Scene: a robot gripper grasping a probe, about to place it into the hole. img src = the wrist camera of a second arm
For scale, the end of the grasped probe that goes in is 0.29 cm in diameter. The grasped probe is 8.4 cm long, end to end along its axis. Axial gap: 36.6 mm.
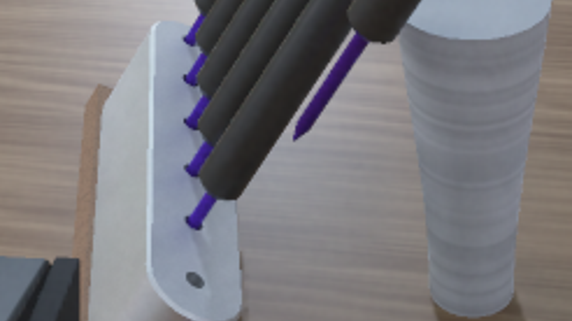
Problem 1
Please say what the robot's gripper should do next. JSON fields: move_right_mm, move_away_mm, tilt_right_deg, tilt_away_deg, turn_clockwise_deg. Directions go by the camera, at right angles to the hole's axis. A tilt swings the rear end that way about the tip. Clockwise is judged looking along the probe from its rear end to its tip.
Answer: {"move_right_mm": -0.7, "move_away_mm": -0.2, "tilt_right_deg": 0, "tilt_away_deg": 12, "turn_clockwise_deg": 0}
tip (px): [293, 140]
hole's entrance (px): [195, 279]
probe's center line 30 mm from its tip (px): [368, 29]
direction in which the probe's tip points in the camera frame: [-0.42, 0.73, 0.53]
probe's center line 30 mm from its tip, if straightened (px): [378, 14]
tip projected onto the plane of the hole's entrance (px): [198, 281]
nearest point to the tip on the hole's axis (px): [290, 138]
